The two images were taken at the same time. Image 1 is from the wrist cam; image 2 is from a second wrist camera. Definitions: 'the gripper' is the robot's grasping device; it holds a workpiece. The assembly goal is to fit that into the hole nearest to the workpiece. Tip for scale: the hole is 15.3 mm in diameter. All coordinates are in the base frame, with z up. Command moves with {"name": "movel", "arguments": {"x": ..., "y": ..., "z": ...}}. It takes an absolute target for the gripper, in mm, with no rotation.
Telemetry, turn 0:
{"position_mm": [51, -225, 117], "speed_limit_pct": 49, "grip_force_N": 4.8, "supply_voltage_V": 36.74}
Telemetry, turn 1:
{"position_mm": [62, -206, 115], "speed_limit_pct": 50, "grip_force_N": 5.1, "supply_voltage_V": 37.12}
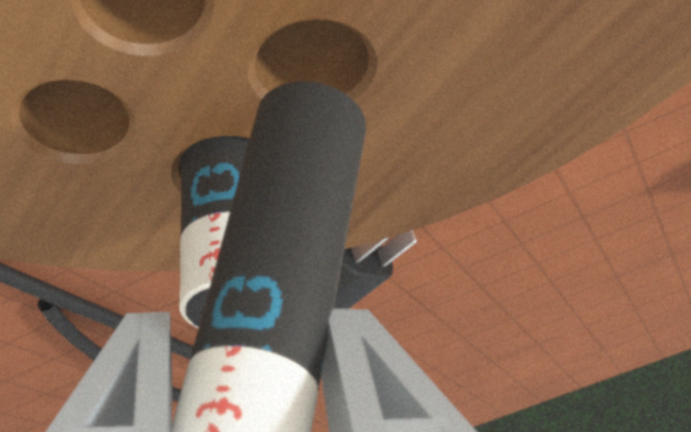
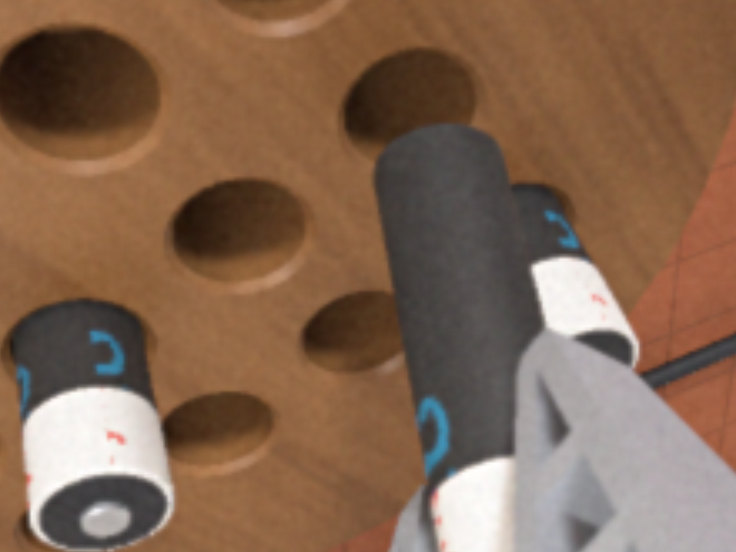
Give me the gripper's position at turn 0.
[51, -225, 117]

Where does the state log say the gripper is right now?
[62, -206, 115]

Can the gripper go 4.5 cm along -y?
{"name": "movel", "arguments": {"x": 62, "y": -251, "z": 115}}
